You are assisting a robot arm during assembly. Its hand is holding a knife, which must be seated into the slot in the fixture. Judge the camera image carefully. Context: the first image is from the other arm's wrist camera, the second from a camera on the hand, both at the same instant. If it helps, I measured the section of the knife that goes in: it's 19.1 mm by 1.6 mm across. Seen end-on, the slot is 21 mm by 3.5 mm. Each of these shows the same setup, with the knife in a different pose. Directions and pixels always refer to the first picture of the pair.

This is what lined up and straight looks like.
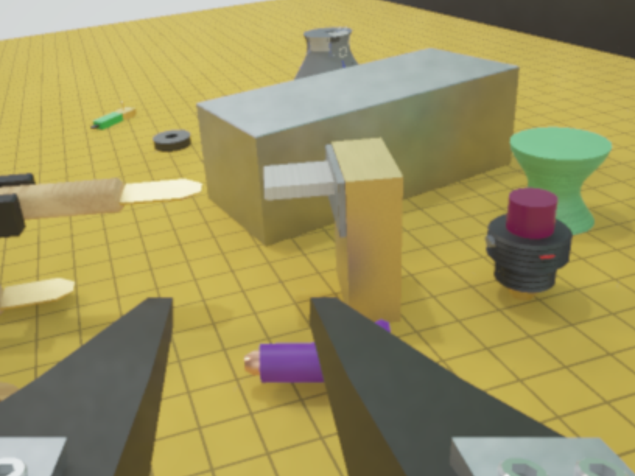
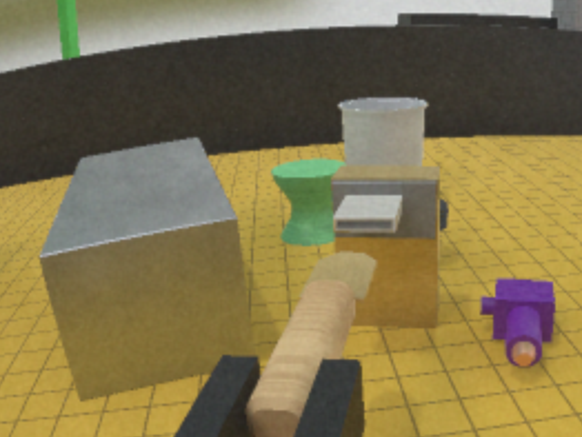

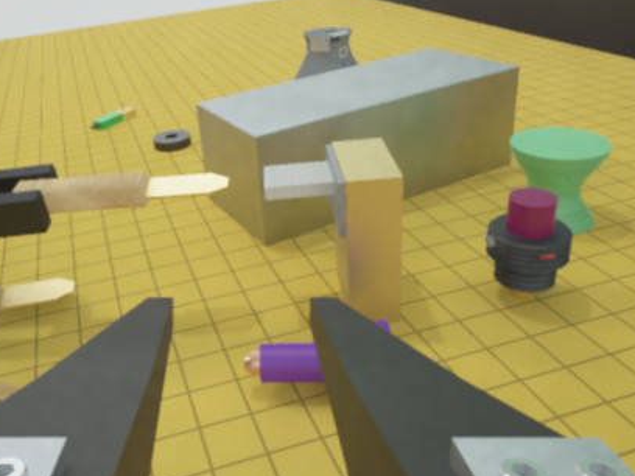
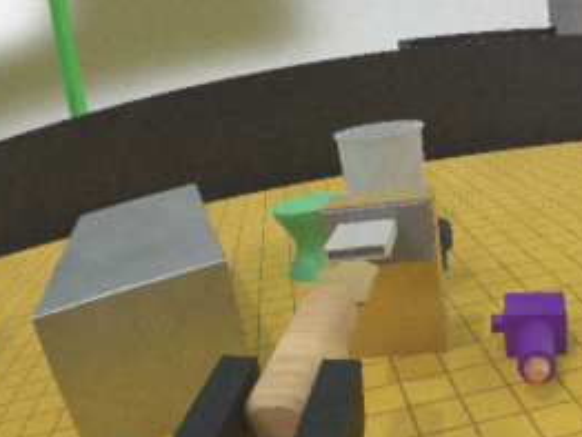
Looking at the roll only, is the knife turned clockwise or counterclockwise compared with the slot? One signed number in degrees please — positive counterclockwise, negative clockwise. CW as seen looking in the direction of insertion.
-1

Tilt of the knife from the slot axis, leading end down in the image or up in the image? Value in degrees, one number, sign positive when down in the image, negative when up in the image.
0
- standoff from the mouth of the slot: 16.2 mm

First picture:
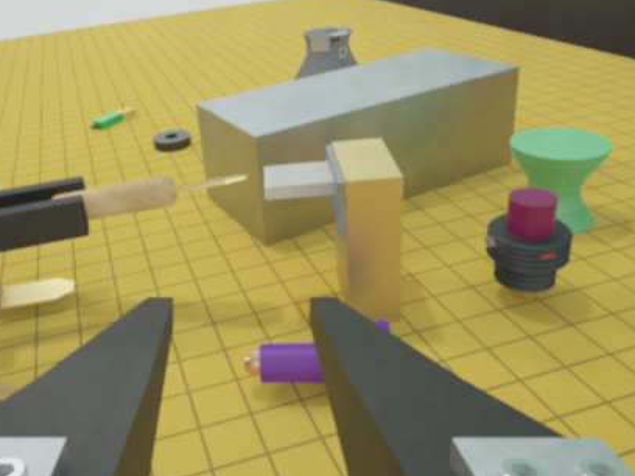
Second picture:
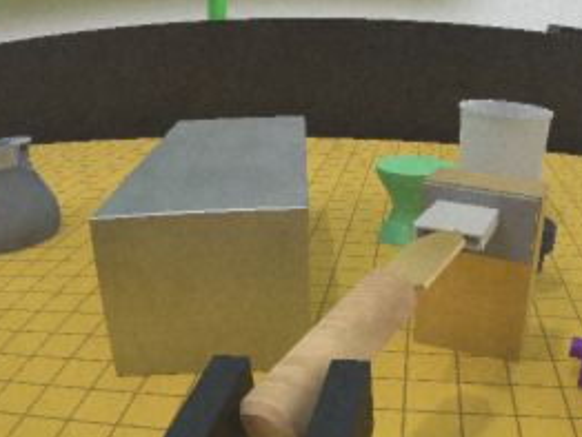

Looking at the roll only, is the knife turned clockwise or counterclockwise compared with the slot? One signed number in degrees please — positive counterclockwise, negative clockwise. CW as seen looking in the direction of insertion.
+18

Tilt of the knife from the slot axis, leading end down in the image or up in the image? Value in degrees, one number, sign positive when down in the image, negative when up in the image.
-5
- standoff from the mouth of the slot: 7.2 mm

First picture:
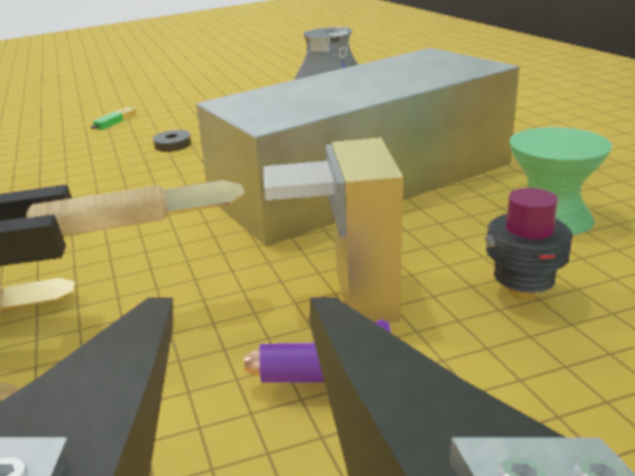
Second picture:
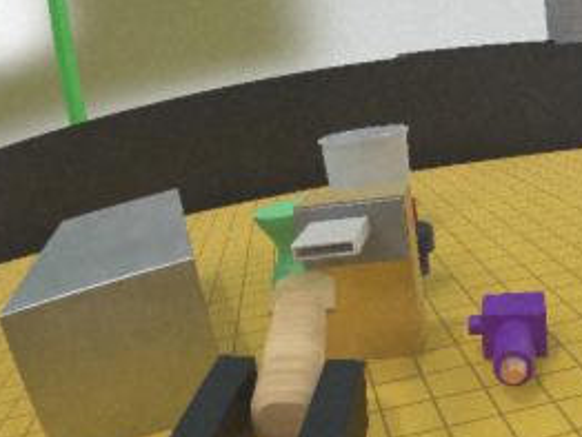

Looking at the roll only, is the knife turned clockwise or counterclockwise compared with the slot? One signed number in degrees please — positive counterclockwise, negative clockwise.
-7

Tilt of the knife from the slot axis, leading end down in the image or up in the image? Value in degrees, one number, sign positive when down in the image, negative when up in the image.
-4
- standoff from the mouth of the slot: 10.0 mm

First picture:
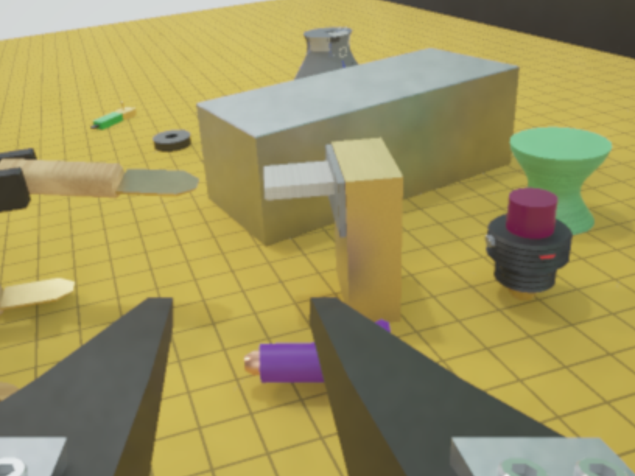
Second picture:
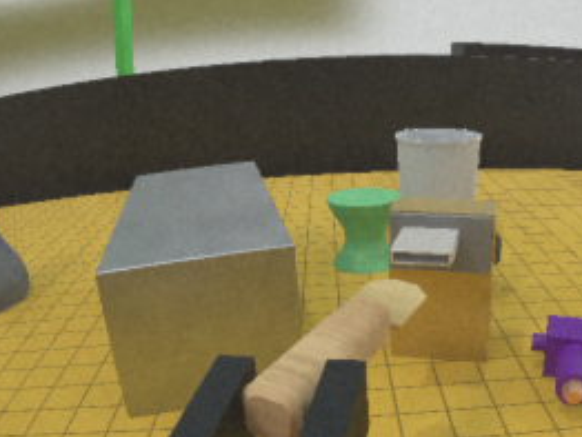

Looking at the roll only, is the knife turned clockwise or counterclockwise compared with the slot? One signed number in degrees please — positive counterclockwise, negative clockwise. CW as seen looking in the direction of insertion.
-10

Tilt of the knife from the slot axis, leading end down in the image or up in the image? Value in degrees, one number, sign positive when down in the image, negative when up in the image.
+7
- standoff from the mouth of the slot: 30.0 mm

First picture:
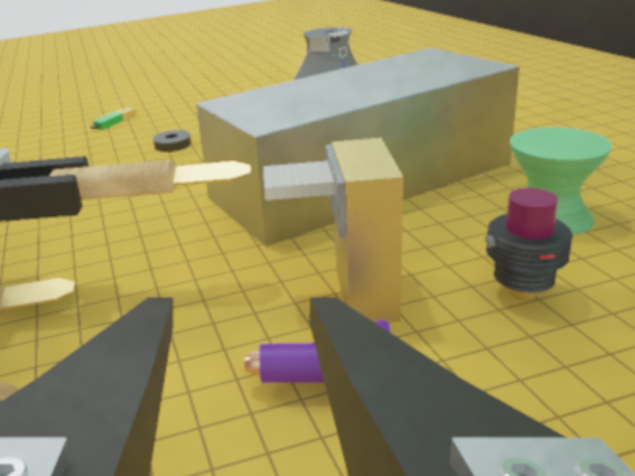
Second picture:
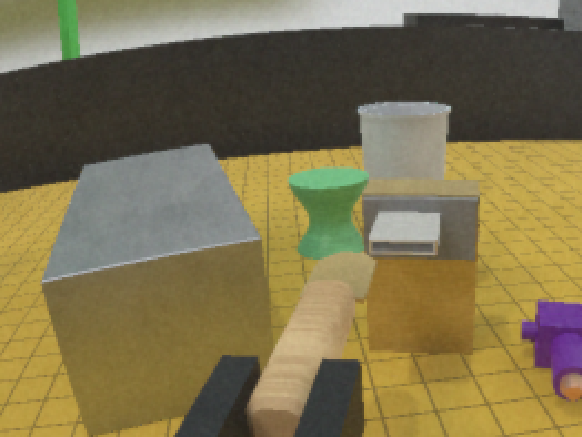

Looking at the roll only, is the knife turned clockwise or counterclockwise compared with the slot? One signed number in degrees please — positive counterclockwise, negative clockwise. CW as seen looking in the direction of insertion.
0

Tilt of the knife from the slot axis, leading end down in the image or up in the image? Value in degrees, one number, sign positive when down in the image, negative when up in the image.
0
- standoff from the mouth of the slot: 6.4 mm
